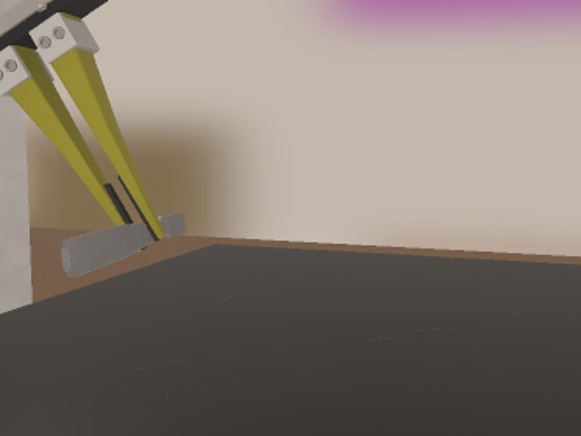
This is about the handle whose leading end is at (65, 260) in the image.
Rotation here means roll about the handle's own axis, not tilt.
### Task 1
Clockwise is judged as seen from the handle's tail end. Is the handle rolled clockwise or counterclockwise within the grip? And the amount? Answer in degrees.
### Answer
23.6° counterclockwise

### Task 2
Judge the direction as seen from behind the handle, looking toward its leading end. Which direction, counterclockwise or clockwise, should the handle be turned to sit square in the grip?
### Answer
clockwise

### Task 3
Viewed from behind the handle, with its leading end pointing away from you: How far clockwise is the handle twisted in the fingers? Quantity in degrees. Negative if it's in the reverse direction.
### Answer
-23.6

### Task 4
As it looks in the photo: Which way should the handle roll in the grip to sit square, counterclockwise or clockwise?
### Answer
counterclockwise
